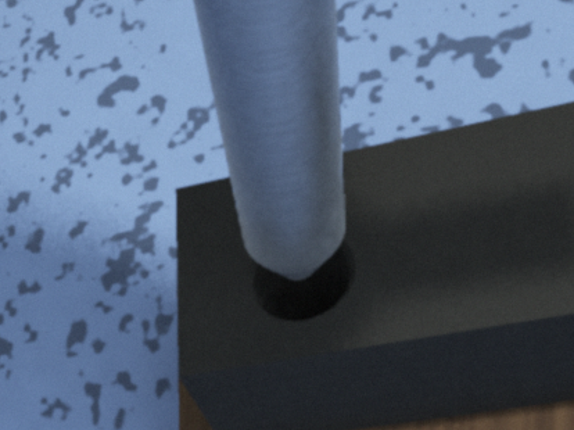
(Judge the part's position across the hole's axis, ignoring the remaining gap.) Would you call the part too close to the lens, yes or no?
No
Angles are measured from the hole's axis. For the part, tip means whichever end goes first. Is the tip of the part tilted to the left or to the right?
The tip is tilted to the left.
